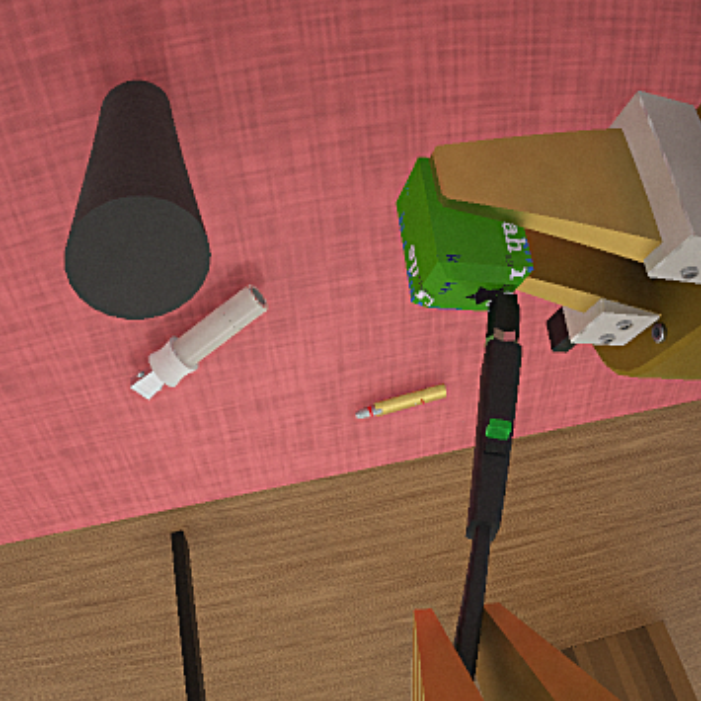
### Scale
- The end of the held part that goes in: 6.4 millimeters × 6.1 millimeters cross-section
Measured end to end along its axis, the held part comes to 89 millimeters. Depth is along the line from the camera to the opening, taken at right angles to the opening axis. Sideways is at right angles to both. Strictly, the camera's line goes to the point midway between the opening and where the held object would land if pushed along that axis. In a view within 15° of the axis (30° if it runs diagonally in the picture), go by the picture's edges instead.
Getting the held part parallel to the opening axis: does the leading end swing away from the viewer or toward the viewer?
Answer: toward

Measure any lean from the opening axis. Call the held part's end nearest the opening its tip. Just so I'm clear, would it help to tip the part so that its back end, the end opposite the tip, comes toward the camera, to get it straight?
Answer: No

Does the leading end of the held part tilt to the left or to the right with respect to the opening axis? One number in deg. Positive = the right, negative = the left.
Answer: 12

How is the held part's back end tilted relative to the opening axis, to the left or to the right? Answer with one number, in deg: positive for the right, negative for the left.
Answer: -12

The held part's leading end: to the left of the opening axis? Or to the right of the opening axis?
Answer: right

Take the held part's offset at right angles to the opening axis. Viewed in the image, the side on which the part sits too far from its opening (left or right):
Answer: Right

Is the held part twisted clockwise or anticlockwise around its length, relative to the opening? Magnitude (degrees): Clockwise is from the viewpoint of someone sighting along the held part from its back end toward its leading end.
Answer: Can't tell exactly from this view: somewhere between 4 degrees clockwise and 25 degrees anticlockwise. I'd look again from closer, or from another side.
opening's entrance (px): (484, 295)
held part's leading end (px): (505, 299)
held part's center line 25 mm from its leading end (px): (496, 408)
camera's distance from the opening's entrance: 14.6 cm
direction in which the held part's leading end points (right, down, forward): [0.23, -0.90, 0.36]
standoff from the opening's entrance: 1 mm
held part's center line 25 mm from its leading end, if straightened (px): (527, 420)
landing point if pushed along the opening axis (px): (504, 294)
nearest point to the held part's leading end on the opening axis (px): (485, 300)
